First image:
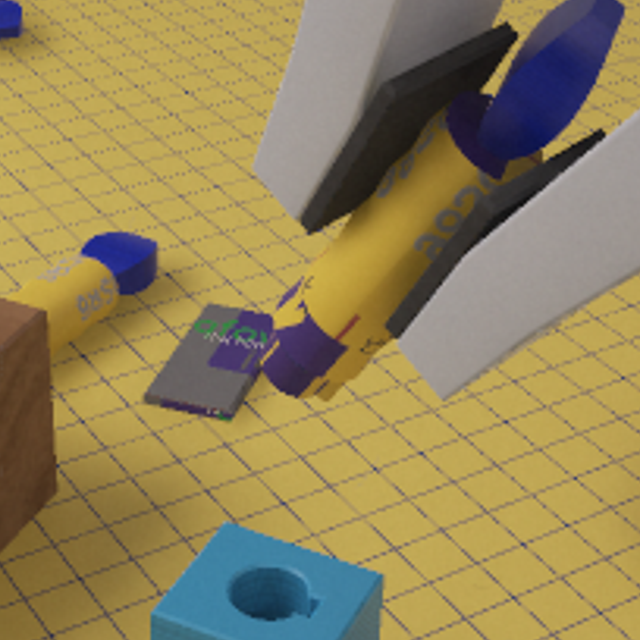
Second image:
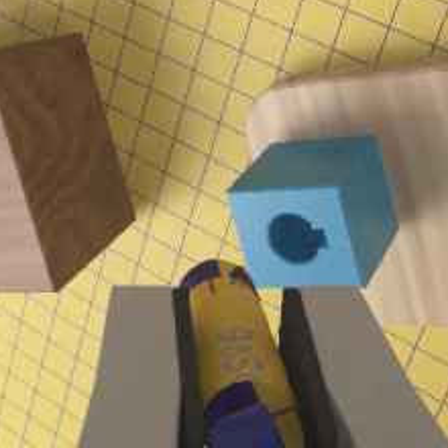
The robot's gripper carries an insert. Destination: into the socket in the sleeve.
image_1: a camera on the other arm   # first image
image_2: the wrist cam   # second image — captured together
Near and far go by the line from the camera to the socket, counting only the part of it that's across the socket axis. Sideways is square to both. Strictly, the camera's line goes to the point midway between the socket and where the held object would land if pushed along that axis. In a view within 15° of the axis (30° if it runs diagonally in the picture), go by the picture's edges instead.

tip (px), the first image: x=290, y=369
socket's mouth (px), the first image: x=269, y=590
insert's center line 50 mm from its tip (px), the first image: x=574, y=48
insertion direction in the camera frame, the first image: [-0.02, 0.84, 0.55]
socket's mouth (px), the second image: x=293, y=239
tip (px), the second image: x=213, y=284
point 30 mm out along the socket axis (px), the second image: x=221, y=335
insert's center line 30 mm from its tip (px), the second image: x=242, y=393
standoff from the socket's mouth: 26.5 mm
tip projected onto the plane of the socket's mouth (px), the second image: x=278, y=206
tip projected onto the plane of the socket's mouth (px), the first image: x=283, y=557
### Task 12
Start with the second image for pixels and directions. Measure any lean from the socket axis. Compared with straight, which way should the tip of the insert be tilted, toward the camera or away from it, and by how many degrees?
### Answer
Toward the camera, 25°
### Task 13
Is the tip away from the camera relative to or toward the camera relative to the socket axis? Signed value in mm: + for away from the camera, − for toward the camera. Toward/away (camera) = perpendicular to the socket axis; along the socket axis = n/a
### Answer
-3.2
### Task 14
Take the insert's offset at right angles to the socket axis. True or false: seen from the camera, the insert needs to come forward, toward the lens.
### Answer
False
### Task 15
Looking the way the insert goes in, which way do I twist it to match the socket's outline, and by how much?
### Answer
Clockwise, 8°
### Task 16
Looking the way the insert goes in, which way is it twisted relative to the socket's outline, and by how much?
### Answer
Counterclockwise, 8°
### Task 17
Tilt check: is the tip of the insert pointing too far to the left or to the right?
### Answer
left
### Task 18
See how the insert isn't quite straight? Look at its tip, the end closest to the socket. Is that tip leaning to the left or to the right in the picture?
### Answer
Left
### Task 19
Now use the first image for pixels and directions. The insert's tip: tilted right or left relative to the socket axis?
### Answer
left
